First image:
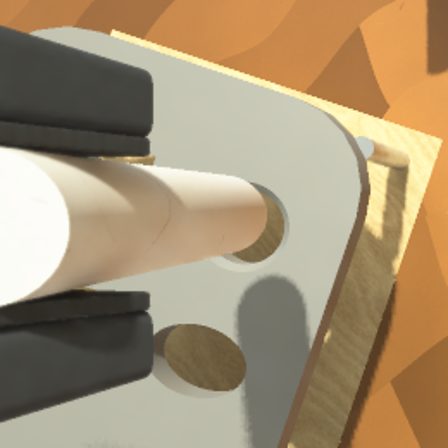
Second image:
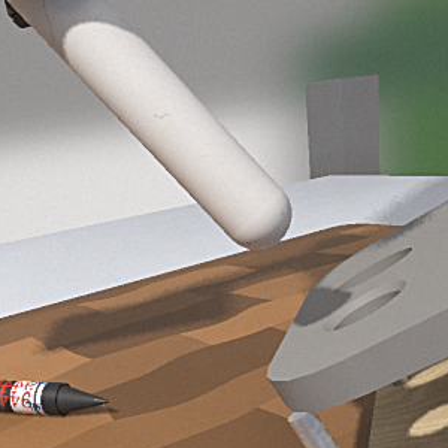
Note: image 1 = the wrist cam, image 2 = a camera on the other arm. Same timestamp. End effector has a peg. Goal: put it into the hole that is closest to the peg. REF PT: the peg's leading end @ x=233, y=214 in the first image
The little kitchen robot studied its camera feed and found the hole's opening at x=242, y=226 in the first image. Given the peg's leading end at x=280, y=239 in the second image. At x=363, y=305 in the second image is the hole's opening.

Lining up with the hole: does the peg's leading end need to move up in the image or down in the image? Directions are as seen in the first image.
Down
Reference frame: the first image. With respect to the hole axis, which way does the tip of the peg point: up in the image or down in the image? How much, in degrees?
Up, 1.4 degrees
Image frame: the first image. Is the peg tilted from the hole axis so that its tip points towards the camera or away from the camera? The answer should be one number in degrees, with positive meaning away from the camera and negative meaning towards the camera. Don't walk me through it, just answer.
10.5
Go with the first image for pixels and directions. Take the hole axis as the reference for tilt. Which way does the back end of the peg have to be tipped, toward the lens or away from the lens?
Away from the lens
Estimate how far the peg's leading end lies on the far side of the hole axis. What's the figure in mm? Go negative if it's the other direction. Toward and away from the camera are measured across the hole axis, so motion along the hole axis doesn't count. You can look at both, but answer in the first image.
-6.9
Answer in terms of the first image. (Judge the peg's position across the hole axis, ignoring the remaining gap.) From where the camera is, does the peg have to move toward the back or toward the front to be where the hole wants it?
back
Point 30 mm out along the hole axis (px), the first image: x=160, y=226
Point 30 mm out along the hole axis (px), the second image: x=282, y=174
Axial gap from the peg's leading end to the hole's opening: 19.9 mm
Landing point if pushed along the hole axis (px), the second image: x=334, y=326
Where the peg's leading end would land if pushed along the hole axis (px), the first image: x=278, y=215
